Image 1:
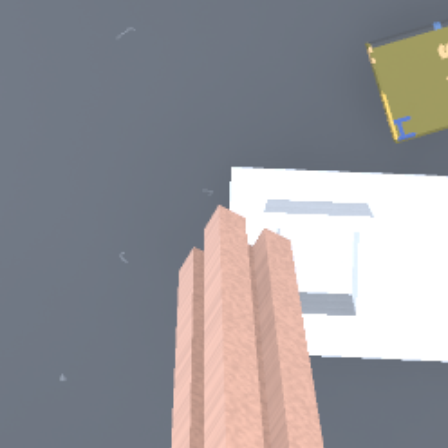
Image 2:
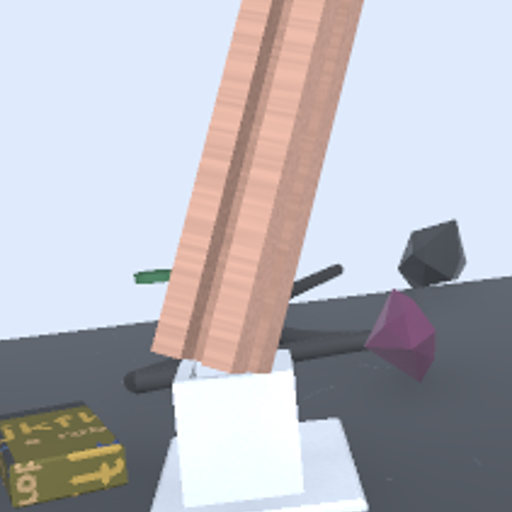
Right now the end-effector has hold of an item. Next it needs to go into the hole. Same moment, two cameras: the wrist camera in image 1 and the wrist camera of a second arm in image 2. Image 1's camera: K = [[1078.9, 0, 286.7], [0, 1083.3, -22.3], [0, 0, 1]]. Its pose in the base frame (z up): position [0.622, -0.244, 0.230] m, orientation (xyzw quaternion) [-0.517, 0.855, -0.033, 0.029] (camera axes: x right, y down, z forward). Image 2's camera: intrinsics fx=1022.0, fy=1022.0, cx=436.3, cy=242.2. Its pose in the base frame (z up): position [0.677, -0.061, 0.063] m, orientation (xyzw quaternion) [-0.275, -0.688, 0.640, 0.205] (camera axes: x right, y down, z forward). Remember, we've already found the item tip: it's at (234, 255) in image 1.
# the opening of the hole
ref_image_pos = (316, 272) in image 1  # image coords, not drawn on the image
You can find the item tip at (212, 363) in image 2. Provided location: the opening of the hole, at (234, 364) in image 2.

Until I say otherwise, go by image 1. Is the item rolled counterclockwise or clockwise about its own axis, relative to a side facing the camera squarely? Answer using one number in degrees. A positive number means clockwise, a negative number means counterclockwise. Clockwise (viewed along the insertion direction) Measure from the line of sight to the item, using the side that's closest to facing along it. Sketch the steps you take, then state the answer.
Across its leading end, its midline runs from (198, 238) to (270, 272)
Square to the camera, that would run from (193, 258) to (275, 252)
So it's rolled about 32° clockwise
Answer: +32
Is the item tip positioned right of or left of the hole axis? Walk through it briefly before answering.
Leading end at (234, 255), hole at (316, 272)
Gap along the axis ≈ 3.8 mm
Pushed straight in, it lands at (236, 252)
Its miss has a component of 80.8 px left
Scale that way ≈ 5.36 px/mm
Offset = 80.8 / 5.36 = 15.1 mm
Answer: left
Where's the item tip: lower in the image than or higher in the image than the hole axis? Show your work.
Leading end at (234, 255), hole at (316, 272)
Gap along the axis ≈ 3.8 mm
Pushed straight in, it lands at (236, 252)
Its miss has a component of 20.0 px up in the image
Scale that way ≈ 5.48 px/mm
Offset = 20.0 / 5.48 = 3.6 mm
Answer: higher
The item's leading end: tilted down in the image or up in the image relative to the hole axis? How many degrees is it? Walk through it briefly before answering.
Leading end at (234, 255)
30 mm back along its center line: (240, 350)
If it were straight, that would be at (222, 288)
The difference has a component of 64.8 px down in the image
At about 6.58 px/mm, that's 64.8 / 6.58 = 9.8 mm
Its back end leans asin(9.8 / 30) = 19° that way, so its leading end points up in the image
Answer: 19° up
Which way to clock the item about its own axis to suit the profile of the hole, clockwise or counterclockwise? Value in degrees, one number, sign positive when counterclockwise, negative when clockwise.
+27
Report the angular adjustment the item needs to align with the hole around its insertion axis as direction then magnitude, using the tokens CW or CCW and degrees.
CCW 27
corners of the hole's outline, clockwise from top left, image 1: (277, 228), (359, 232), (356, 316), (274, 312)
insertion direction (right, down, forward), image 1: [0.02, 0.09, 1.00]
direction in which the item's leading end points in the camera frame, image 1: [-0.07, -0.24, 0.97]
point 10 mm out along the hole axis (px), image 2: (229, 311)
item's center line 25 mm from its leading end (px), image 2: (248, 219)
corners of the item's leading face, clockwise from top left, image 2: (150, 351), (196, 353), (270, 374), (230, 373)
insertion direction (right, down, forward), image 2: [0.07, 0.99, 0.10]
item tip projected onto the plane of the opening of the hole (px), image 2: (214, 384)
